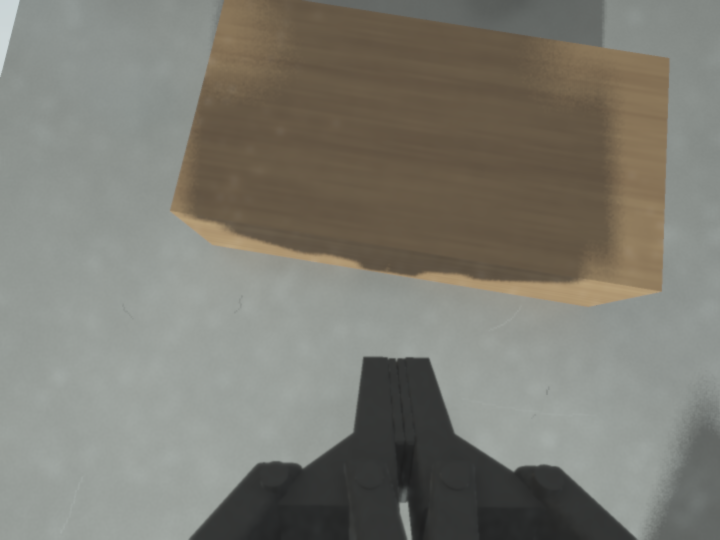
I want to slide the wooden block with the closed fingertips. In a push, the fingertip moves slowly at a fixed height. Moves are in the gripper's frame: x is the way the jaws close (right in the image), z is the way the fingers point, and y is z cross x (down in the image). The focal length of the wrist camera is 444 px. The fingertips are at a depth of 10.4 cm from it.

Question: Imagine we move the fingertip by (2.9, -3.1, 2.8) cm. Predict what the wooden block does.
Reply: It slides, and turns counterclockwise by about 20° (seen from above).

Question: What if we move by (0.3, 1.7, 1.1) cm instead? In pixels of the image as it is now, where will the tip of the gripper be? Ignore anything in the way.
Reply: (398, 402)

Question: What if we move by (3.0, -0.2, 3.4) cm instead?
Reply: (488, 298)

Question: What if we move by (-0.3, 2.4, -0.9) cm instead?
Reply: (376, 484)

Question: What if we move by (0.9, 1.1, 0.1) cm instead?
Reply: (425, 416)

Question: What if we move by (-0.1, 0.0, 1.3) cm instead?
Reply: (388, 349)
